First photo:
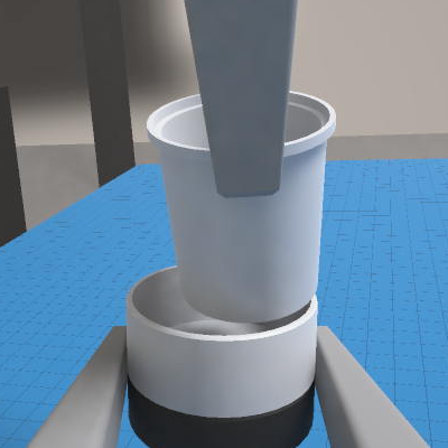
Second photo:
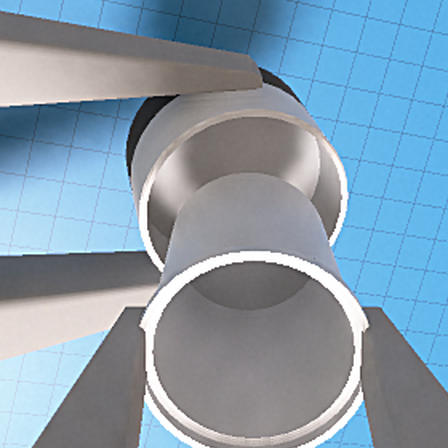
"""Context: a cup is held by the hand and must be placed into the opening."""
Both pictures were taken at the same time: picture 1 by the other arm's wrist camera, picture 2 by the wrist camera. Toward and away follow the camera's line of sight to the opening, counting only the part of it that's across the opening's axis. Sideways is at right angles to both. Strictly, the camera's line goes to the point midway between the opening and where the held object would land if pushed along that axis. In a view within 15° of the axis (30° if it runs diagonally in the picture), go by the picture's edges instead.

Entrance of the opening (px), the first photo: (221,294)
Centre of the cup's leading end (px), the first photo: (248,280)
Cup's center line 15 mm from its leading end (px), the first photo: (245,216)
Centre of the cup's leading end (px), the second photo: (248,243)
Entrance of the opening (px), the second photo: (245,208)
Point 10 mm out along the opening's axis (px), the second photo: (258,236)
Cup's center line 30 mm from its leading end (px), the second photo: (252,335)
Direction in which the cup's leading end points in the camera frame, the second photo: [0.00, -0.27, 0.96]
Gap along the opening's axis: 3 mm
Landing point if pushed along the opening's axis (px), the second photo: (244,235)
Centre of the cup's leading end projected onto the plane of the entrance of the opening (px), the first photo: (248,294)

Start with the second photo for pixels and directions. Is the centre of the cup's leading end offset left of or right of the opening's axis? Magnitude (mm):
Left, 2 mm

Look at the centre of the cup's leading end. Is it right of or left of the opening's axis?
Left

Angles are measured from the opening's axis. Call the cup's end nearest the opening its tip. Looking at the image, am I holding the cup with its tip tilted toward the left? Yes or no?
No

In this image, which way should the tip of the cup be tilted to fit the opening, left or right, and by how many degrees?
Left, 9 degrees

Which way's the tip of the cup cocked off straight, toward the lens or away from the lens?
Away

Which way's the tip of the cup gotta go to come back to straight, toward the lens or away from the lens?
Toward

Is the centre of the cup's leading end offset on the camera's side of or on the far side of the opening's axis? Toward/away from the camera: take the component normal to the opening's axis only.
Far side

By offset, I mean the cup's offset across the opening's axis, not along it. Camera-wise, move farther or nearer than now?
Nearer
